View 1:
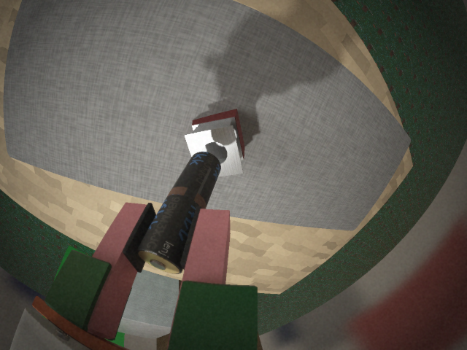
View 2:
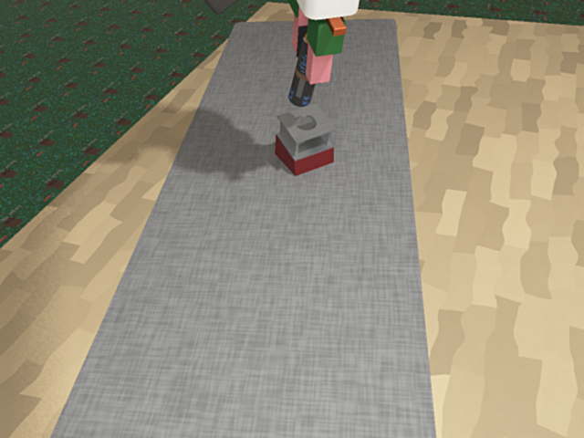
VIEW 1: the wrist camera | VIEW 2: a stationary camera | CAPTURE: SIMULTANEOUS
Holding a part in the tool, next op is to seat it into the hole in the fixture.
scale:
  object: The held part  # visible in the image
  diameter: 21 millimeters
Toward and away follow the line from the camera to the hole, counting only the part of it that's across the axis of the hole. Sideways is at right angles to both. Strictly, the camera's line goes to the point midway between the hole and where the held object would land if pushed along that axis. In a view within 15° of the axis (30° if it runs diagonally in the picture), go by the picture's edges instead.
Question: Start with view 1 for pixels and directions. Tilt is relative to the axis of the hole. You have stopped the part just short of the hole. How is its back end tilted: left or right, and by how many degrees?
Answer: Left, 5°

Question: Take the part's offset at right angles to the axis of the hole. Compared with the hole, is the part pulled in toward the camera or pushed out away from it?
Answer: Pulled in

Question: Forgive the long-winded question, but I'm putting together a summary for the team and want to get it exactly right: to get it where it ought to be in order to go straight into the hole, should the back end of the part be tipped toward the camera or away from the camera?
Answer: Toward

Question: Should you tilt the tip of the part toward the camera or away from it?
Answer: away

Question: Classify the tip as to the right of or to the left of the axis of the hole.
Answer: Left
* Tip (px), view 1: x=205, y=164
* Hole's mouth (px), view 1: x=214, y=153
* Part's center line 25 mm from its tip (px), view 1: x=192, y=190
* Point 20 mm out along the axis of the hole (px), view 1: x=210, y=166
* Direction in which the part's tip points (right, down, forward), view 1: [0.19, -0.62, 0.76]
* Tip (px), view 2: x=299, y=98
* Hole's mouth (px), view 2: x=305, y=122
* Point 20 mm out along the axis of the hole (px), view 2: x=307, y=106
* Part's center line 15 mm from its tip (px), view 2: x=302, y=87
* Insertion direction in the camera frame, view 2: [-0.05, 0.60, 0.80]
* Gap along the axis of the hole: 32.3 mm
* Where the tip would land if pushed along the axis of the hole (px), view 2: x=297, y=124
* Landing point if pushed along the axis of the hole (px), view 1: x=213, y=144
